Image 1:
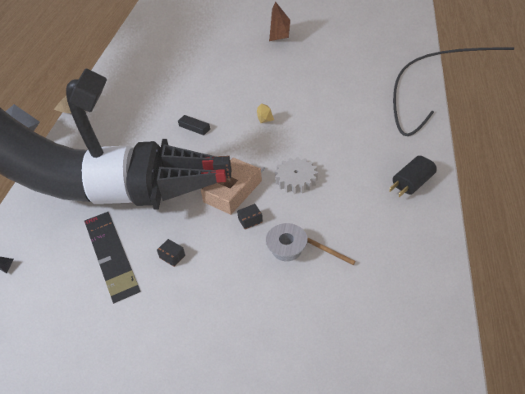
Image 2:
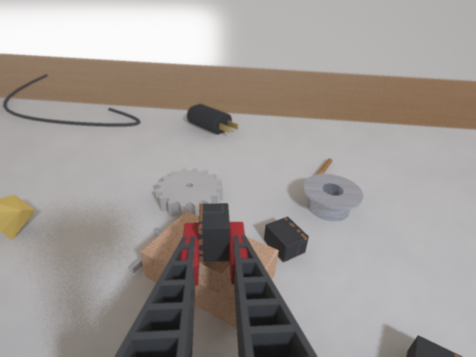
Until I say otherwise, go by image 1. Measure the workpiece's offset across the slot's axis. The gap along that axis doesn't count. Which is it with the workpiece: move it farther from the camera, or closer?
Move it closer to the camera, 3.0 mm.

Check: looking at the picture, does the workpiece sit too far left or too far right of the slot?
Too far left

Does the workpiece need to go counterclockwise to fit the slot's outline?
No
